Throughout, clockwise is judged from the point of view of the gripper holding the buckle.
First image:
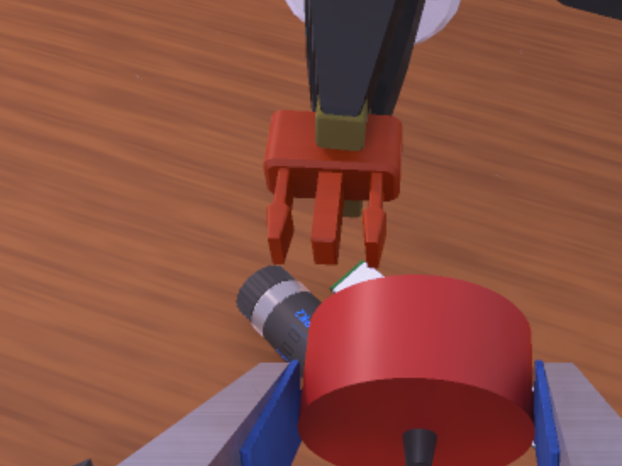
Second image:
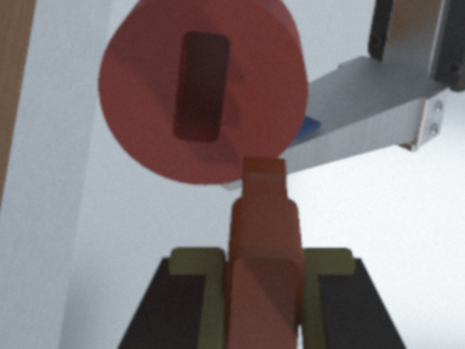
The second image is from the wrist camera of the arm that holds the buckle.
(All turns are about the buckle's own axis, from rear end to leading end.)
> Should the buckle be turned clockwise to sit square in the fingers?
no

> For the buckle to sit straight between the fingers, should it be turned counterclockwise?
yes
